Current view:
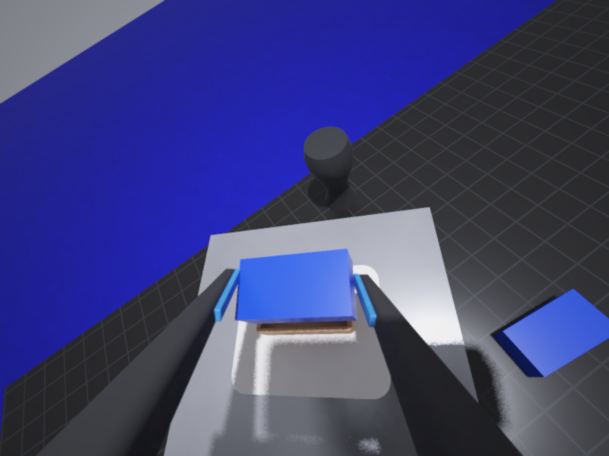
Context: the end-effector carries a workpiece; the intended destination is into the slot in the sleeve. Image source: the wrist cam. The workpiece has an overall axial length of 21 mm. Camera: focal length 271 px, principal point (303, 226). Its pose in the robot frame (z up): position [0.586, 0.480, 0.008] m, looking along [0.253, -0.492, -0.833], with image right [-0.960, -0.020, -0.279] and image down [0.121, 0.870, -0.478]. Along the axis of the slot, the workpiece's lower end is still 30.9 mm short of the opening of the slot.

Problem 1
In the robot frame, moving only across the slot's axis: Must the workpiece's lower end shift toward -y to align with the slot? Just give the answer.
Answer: Yes

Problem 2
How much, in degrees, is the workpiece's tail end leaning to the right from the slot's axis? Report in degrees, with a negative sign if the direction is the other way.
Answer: 0

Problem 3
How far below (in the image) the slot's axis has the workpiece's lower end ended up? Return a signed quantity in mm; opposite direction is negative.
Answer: 3.4

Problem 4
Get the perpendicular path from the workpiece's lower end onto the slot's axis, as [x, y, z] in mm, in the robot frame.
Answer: [9.6, -3.2, 0.0]

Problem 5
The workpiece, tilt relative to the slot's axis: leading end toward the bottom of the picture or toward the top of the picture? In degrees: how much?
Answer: Up, 6°

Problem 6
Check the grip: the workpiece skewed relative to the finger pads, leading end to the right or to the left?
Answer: Right
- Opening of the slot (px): (302, 302)
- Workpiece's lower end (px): (303, 292)
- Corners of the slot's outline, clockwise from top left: (264, 281), (344, 275), (347, 326), (260, 328)
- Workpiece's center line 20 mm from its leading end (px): (291, 285)
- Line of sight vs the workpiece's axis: 19°
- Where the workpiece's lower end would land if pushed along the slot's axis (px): (317, 306)
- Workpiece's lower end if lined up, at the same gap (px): (286, 288)
